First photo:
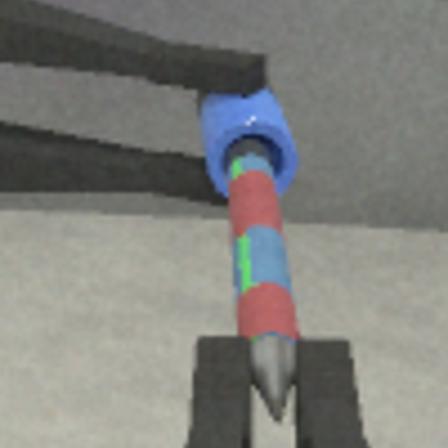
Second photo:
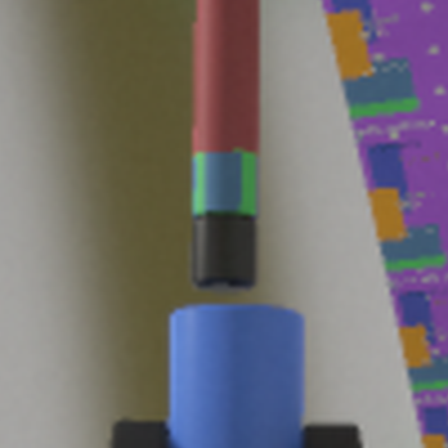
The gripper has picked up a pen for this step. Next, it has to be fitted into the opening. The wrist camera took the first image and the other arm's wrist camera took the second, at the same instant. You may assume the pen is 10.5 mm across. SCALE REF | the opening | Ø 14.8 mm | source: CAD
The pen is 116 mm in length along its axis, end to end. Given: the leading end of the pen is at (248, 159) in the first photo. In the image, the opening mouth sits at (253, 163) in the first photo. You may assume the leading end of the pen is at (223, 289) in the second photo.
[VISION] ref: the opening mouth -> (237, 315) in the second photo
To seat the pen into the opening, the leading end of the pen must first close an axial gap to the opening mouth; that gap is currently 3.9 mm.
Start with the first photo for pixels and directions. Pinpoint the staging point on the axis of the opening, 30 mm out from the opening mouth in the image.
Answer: (266, 210)

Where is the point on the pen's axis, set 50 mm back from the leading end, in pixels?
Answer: (258, 245)

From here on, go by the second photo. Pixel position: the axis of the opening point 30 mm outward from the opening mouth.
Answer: (239, 135)

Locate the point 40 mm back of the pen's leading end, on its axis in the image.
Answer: (227, 48)

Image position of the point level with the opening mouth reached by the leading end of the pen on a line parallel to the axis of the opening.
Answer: (223, 313)

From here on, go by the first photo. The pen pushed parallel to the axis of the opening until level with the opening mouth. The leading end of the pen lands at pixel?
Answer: (246, 154)

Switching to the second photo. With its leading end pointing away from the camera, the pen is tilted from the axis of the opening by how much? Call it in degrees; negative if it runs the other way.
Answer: 3.1

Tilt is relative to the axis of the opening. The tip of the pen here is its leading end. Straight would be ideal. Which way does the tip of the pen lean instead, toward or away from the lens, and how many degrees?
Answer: Away from the lens, 3.1°

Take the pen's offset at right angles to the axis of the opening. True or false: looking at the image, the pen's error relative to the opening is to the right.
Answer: False

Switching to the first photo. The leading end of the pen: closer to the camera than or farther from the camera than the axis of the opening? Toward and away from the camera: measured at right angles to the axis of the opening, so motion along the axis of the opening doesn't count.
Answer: Closer

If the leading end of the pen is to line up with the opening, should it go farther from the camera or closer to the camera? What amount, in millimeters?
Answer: Farther, 2.6 mm
